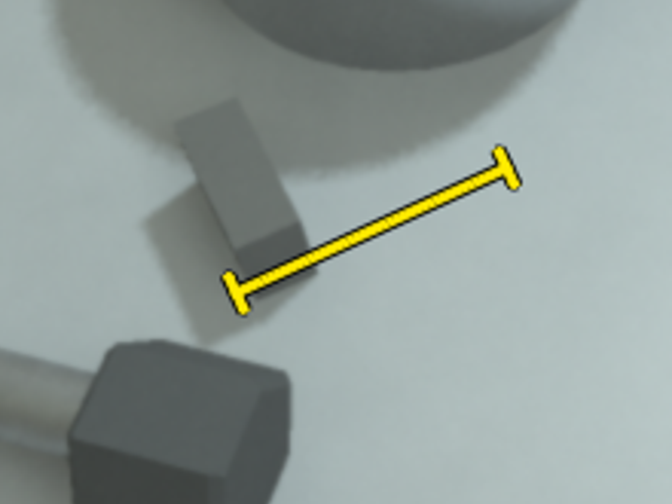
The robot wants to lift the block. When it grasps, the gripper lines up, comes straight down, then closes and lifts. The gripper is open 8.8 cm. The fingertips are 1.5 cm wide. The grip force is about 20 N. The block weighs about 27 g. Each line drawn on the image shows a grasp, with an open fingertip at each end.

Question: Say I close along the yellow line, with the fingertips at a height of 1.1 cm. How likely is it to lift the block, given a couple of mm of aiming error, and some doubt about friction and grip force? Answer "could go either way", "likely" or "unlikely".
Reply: unlikely
